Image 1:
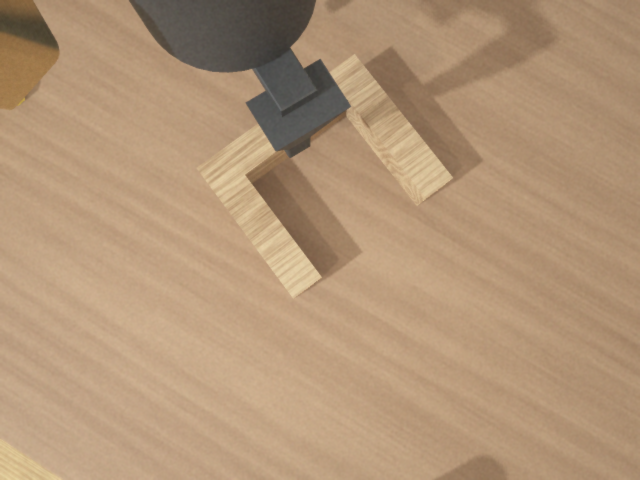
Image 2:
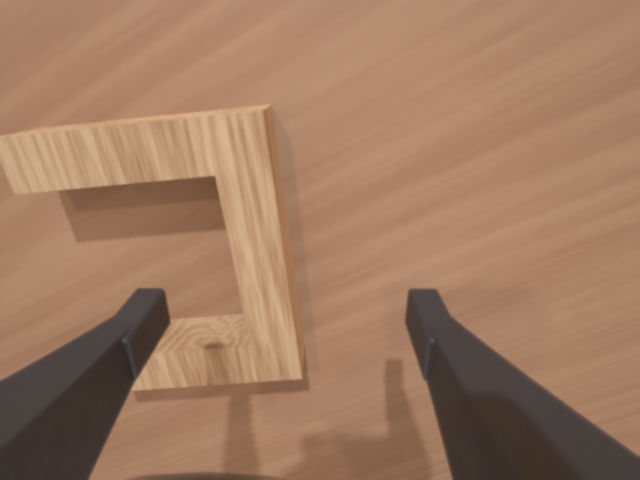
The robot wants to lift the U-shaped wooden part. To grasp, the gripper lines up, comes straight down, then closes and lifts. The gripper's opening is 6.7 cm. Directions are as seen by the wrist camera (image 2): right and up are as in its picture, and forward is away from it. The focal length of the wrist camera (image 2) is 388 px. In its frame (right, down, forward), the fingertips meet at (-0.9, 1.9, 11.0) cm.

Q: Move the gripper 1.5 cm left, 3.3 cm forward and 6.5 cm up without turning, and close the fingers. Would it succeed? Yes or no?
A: No
